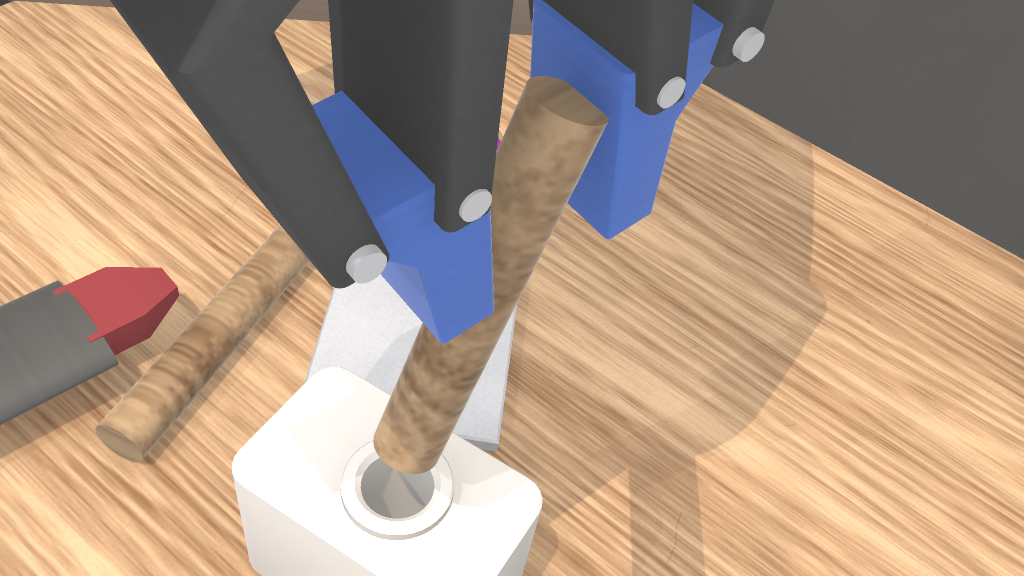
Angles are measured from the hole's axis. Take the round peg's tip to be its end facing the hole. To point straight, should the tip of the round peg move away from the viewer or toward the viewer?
away
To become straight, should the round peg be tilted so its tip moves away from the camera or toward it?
It should be tilted so its tip moves away from the camera.
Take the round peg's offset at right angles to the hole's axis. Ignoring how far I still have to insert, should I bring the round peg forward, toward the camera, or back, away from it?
I should bring it forward.
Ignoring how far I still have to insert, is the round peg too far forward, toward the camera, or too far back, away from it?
It's too far back.
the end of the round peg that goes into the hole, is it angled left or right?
left
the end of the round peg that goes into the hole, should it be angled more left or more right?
right
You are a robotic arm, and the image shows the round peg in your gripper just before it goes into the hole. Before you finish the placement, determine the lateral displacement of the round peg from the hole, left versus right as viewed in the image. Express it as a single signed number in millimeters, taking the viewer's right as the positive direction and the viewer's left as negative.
+1.2 mm
